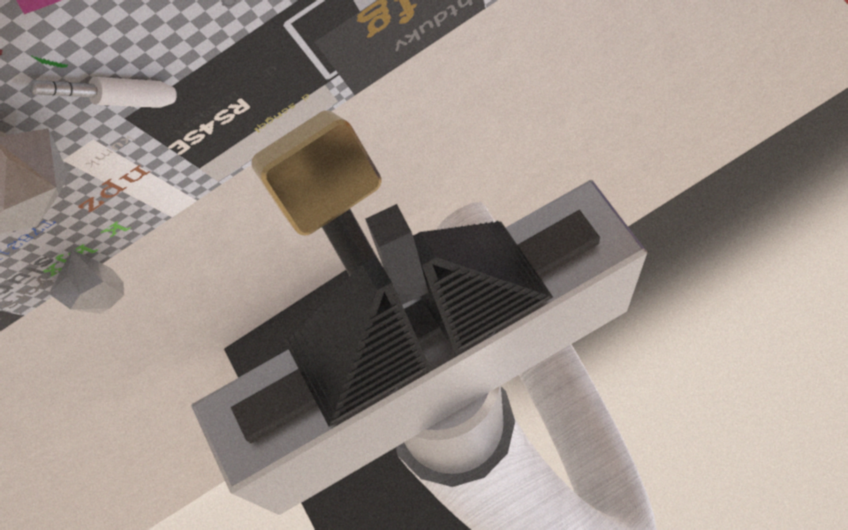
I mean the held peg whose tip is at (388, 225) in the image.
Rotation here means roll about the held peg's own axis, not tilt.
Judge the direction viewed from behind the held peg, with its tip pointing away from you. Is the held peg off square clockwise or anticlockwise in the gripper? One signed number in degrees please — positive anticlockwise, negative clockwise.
4.0
